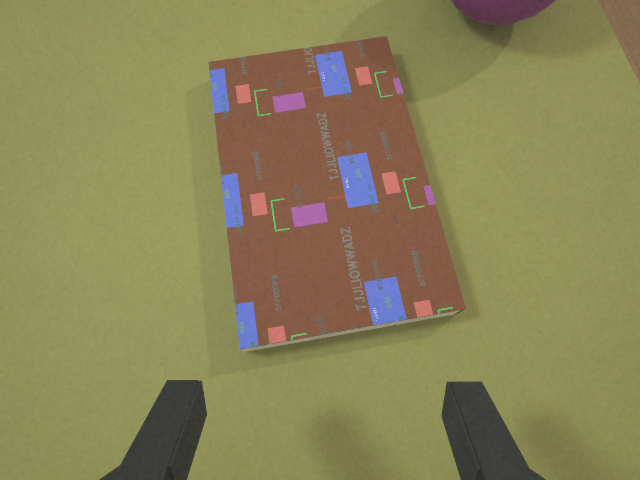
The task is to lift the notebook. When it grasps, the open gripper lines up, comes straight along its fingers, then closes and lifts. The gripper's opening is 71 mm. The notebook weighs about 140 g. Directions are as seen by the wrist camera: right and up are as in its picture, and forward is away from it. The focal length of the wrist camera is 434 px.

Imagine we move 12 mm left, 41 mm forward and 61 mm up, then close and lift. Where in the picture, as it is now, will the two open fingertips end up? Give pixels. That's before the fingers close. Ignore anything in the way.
(200, 205) and (382, 205)

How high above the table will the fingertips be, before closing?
35 mm

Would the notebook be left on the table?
Yes.

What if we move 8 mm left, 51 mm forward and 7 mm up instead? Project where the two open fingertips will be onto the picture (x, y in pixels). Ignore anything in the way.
(219, 335) and (390, 336)

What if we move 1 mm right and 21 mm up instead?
(209, 325) and (448, 326)

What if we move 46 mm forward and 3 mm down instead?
(235, 363) and (411, 363)

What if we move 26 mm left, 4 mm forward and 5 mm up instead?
(122, 376) and (354, 377)

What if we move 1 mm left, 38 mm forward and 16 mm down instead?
(227, 404) and (412, 405)
